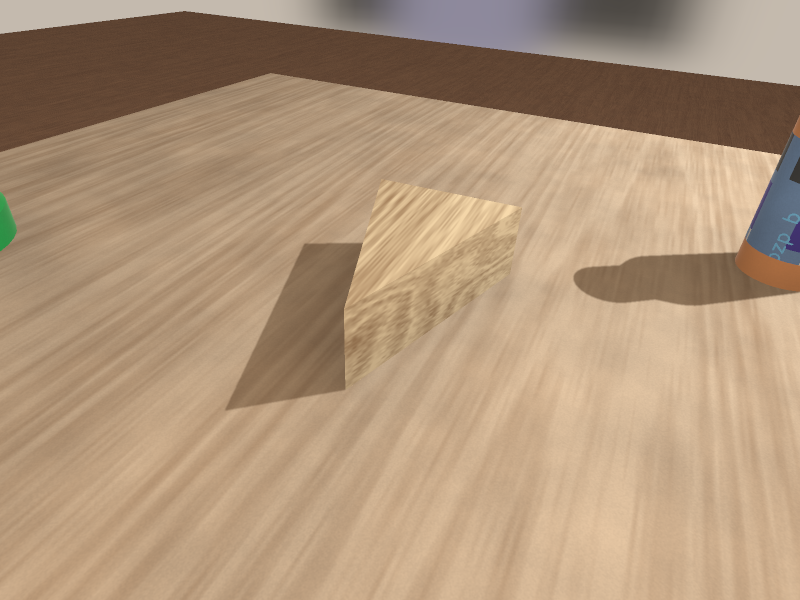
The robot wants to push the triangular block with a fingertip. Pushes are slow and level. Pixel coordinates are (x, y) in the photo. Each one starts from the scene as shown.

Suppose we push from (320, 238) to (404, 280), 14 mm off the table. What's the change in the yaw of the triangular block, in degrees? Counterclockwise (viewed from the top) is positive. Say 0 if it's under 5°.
31

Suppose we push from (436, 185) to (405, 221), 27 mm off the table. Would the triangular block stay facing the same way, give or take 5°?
No.

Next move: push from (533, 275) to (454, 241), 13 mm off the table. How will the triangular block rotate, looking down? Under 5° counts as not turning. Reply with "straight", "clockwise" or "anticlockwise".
anticlockwise

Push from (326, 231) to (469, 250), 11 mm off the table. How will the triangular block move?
It slides, and turns clockwise by about 55° (seen from above).

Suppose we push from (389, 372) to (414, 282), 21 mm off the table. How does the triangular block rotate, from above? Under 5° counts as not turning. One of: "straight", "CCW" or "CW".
CW

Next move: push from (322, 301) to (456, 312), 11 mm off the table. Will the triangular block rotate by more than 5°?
Yes.
